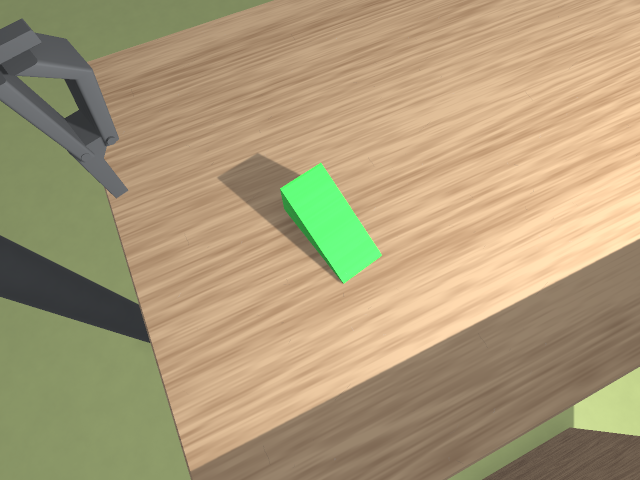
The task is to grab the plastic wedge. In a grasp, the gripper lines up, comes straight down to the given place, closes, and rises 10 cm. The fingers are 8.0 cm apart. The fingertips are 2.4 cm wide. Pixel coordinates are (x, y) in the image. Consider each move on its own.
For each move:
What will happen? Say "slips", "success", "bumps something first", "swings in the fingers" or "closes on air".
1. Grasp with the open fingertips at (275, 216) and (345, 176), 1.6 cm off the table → success
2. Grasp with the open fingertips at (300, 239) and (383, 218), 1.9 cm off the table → slips
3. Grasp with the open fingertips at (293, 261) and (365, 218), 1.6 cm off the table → success
